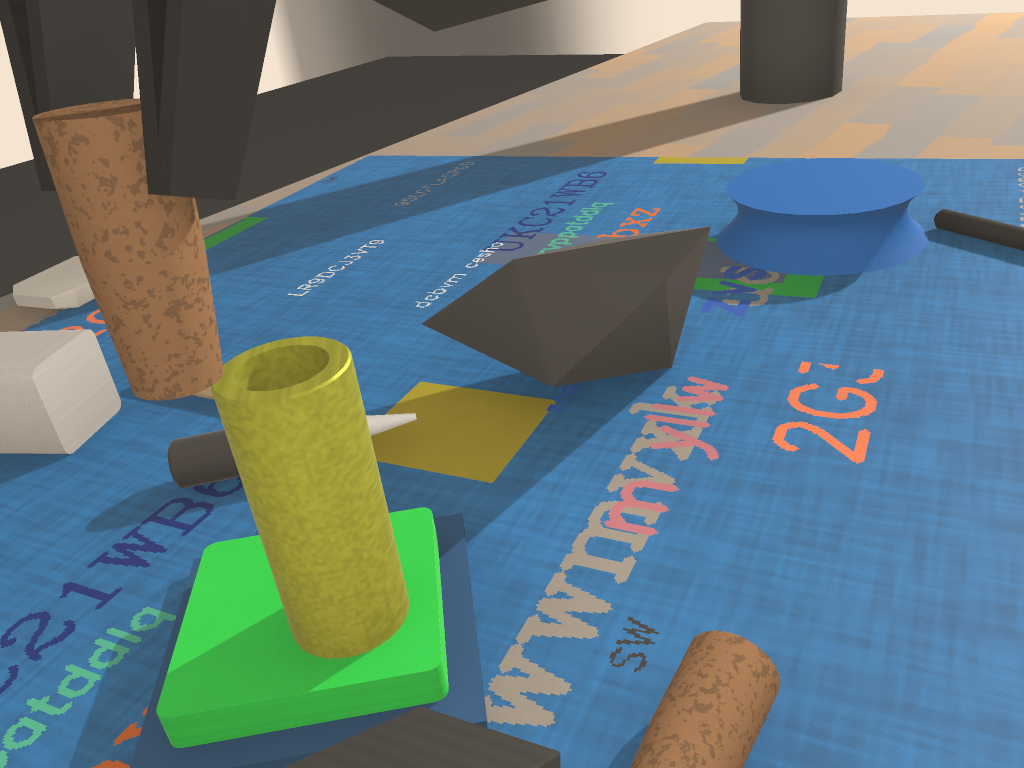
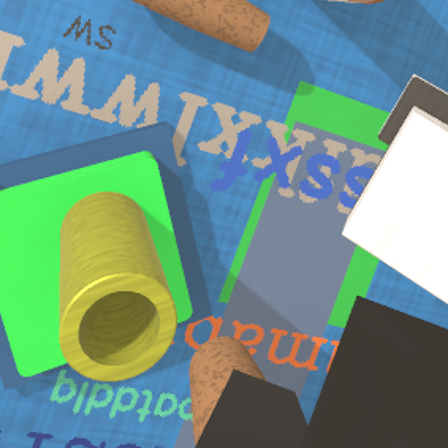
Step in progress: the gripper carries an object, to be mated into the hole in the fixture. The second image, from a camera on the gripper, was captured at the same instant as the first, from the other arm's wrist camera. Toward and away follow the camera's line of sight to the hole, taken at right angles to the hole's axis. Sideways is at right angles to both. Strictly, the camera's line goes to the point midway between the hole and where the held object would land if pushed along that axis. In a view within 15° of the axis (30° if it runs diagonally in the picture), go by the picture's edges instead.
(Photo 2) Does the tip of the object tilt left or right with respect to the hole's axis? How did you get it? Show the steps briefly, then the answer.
Tip at (220, 366)
10 mm back along its center line: (229, 394)
If it were straight, that would be at (232, 395)
The difference has a component of 2.5 px left
At about 5.61 px/mm, that's 2.5 / 5.61 = 0.4 mm
Its rear end leans asin(0.4 / 10) = 2° that way, so its tip points right
Answer: Right
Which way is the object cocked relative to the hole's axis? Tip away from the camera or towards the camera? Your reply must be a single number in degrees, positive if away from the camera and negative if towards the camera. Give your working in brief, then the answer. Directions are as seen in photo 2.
Tip at (220, 366)
10 mm back along its center line: (229, 394)
If it were straight, that would be at (232, 395)
The difference has a component of 2.4 px towards the camera
At about 4.77 px/mm, that's 2.4 / 4.77 = 0.5 mm
Its rear end leans asin(0.5 / 10) = 3° that way, so its tip points away from the camera
Answer: 3
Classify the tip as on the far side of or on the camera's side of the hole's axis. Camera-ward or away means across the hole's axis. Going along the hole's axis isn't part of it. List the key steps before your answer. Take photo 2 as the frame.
Photo 2: tip at (220, 366), hole at (120, 328)
Photo 1: tip at (179, 380), hole at (281, 366)
Let g be the gap along the axis, d the offset away from photo 2's camera, and s the offset to the right in photo 2
s ≈ 16.3 mm
In photo 2 it looks 11.9 mm out along the axis: 0.47 g + 0.87 d - 0.1 s = 11.9
In photo 1 it looks 1.8 mm out along the axis: 0.91 g + 0.08 d - 0.41 s = 1.8
Solving: g = 8.4 mm, d = 11.0 mm
Answer: Far side
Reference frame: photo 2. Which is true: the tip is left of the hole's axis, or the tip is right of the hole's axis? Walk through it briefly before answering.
Tip at (220, 366), hole at (120, 328)
Gap along the axis ≈ 8.4 mm
Pushed straight in, it lands at (211, 344)
Its miss has a component of 83.9 px right
Scale that way ≈ 5.14 px/mm
Offset = 83.9 / 5.14 = 16.3 mm
Answer: Right
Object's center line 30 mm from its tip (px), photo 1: (120, 166)
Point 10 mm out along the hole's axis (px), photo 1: (265, 311)
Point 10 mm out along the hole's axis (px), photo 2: (124, 355)
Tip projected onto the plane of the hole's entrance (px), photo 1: (196, 430)
